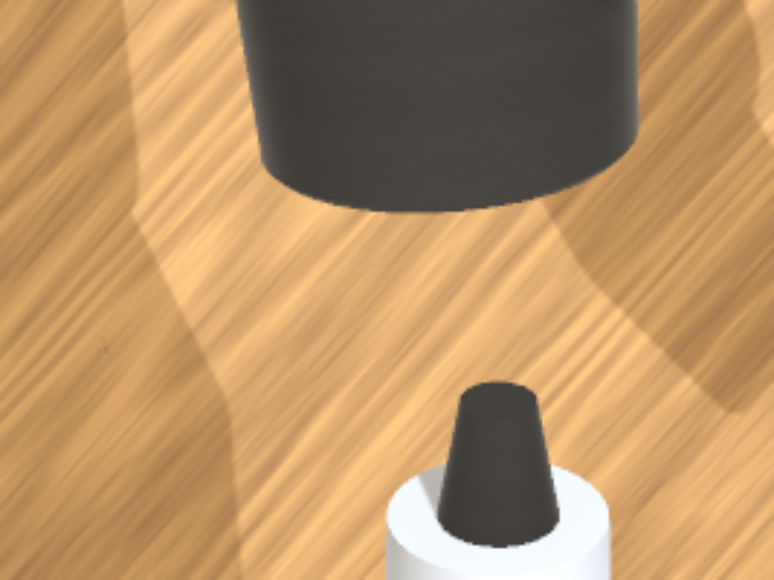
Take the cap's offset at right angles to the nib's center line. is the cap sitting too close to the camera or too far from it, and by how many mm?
too close to the camera, 5.8 mm
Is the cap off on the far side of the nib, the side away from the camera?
No
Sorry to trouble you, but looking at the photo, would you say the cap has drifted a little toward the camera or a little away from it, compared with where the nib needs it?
toward
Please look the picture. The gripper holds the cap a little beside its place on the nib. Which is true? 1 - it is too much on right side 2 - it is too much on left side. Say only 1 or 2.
2
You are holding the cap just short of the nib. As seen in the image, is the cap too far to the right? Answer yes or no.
No
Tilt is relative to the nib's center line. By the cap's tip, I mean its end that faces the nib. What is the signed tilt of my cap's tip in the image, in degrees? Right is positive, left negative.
4°
